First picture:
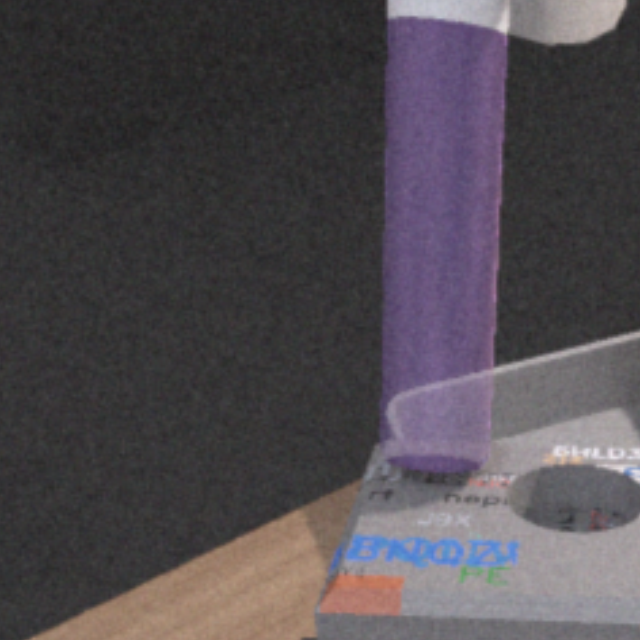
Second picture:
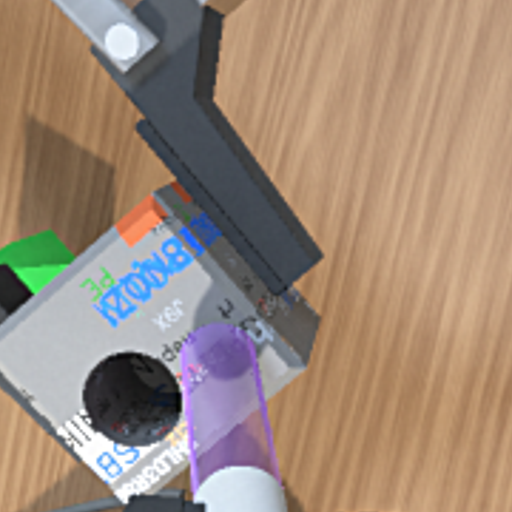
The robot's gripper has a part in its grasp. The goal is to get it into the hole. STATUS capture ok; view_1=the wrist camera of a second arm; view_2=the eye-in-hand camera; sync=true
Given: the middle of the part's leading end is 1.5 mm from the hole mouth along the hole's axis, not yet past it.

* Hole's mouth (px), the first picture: (578, 496)
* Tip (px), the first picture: (435, 463)
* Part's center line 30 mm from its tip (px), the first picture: (445, 121)
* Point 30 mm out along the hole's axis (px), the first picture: (582, 168)
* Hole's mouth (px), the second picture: (132, 400)
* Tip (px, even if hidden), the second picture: (218, 353)
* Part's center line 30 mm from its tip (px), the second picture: (234, 470)
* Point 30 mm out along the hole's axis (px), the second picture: (84, 460)
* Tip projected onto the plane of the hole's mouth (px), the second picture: (219, 351)
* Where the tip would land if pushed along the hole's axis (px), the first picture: (436, 477)
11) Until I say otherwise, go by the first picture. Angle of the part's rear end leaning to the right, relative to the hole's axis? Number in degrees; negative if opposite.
4
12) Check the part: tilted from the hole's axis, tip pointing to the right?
No
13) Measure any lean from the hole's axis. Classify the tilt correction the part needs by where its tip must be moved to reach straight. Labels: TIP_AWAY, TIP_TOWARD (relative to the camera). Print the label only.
TIP_AWAY
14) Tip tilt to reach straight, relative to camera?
18° away from the camera.
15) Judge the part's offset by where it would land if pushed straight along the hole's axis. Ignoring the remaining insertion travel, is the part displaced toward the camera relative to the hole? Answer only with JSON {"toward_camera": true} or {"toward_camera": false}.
{"toward_camera": false}
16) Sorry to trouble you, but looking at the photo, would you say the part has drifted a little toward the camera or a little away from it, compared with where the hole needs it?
away
